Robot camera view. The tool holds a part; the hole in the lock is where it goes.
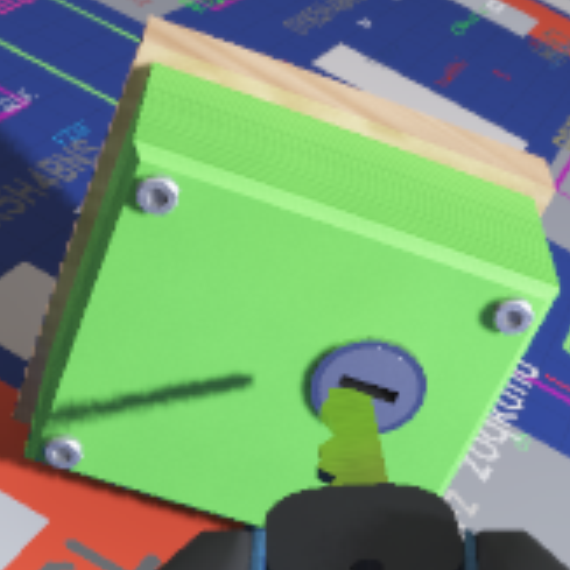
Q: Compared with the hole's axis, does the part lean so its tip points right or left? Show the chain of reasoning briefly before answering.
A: Tip at [338, 393]
30 mm back along its center line: [356, 506]
If it were straight, that would be at [343, 533]
The difference has a component of 14.2 px right
At about 8.08 px/mm, that's 14.2 / 8.08 = 1.8 mm
Its tail end leans asin(1.8 / 30) = 3° that way, so its tip points left
Answer: left
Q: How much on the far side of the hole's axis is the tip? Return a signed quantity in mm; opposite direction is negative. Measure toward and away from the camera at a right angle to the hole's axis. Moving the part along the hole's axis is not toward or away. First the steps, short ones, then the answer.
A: Tip at [338, 393], hole at [368, 389]
Gap along the axis ≈ 9.1 mm
Pushed straight in, it lands at [337, 357]
Its miss has a component of 33.3 px to the near side
Scale that way ≈ 5.57 px/mm
Offset = 33.3 / 5.57 = 6.0 mm
Answer: -6.0
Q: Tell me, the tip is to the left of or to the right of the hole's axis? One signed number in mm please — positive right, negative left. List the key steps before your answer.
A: Tip at [338, 393], hole at [368, 389]
Gap along the axis ≈ 9.1 mm
Pushed straight in, it lands at [337, 357]
Its miss has a component of 29.8 px left
Scale that way ≈ 6.78 px/mm
Offset = 29.8 / 6.78 = 4.4 mm
Answer: -4.4
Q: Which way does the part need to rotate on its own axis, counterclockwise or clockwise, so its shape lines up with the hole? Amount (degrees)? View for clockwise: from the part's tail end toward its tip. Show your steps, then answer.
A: Across its tip, its midline runs from [329, 394] to [347, 393]
Matched to the hole, that would run from [329, 390] to [347, 396]
So it's rolled about 23° counterclockwise
Answer: clockwise, 23 deg
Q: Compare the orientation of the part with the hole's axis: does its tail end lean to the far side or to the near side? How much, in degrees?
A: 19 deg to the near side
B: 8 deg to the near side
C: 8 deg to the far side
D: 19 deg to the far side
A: B
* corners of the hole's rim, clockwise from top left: [342, 374], [400, 392], [394, 404], [336, 386]
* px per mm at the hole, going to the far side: 5.5
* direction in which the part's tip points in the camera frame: [-0.09, -0.47, 0.88]
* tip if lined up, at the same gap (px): [371, 425]
